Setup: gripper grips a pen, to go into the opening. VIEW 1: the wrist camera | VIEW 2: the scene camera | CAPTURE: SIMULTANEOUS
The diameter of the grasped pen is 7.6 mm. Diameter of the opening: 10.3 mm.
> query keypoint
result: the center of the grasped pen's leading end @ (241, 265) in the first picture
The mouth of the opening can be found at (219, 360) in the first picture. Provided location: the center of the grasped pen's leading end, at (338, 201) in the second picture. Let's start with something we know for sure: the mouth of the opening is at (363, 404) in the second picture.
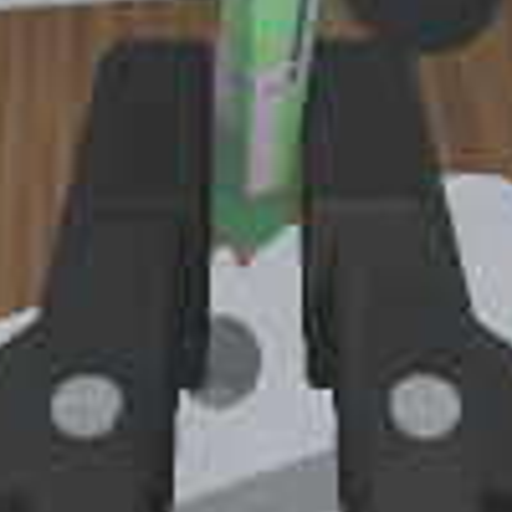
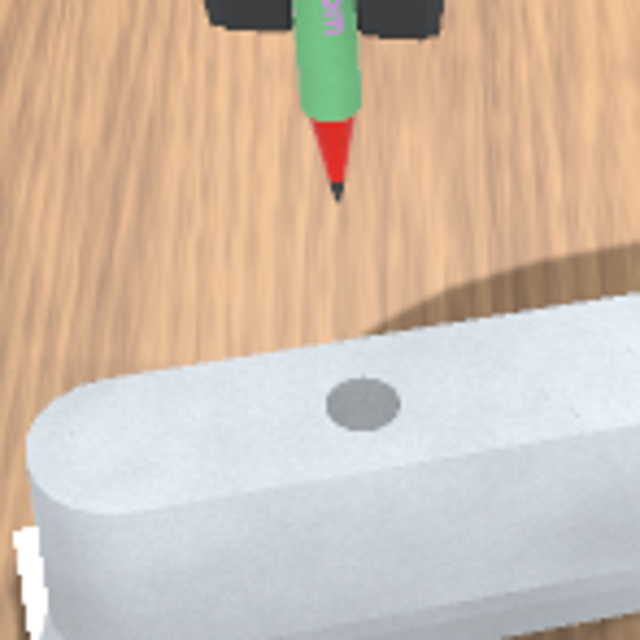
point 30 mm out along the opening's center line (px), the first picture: (214, 275)
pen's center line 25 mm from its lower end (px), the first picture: (251, 174)
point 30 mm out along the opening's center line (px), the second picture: (361, 243)
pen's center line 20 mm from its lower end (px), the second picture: (329, 78)
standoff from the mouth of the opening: 36.2 mm
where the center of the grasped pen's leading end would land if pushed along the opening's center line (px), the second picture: (342, 397)
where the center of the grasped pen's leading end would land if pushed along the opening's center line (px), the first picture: (243, 370)

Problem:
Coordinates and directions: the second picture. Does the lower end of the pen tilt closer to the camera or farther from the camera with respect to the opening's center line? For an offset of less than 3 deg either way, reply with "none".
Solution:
none

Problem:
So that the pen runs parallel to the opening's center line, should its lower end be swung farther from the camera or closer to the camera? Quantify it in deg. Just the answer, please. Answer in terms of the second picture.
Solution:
0 deg

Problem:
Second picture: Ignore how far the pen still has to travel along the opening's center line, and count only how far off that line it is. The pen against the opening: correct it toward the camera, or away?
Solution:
toward the camera

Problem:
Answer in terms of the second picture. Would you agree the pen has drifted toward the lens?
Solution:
No

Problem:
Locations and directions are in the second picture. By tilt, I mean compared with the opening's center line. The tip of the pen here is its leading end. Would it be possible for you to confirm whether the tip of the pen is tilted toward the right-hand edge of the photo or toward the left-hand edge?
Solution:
It is tilted toward the right-hand edge.

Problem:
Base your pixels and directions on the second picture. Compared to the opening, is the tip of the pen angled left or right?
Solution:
Right.

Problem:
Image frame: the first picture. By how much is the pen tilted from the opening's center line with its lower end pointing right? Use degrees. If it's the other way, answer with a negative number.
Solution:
-2
